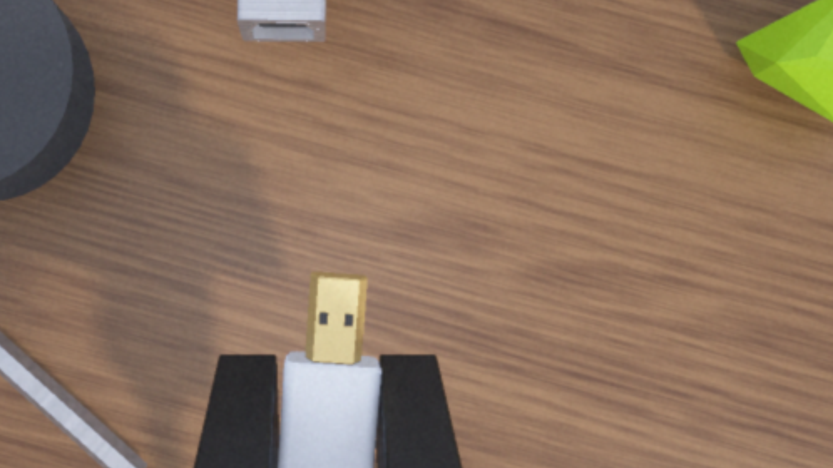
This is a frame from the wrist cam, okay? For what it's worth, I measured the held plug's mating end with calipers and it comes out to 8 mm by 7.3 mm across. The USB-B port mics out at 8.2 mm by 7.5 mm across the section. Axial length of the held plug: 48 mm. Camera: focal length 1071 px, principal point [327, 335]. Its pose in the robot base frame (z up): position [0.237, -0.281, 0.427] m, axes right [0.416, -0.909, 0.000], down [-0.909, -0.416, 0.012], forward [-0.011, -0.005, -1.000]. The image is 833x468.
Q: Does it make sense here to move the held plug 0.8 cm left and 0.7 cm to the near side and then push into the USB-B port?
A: No. Tilt the held plug's rear end 3° right and 8° to the near side, pivoting on its leading end. Then make that move, and guide it straight in.
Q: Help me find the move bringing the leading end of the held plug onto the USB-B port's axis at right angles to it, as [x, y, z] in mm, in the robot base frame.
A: [-3.2, 7.3, 6.7]
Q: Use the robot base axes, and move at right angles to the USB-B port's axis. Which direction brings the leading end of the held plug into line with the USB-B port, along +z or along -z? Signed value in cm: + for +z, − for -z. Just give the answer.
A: 0.7
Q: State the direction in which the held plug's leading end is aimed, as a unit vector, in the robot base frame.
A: [0.93, 0.35, 0.14]
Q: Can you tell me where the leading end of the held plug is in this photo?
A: [338, 275]
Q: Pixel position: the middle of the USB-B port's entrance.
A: [282, 31]
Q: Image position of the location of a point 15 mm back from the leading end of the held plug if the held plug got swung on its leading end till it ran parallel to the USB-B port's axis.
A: [337, 382]
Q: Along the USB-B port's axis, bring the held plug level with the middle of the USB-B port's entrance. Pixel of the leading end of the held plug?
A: [341, 44]
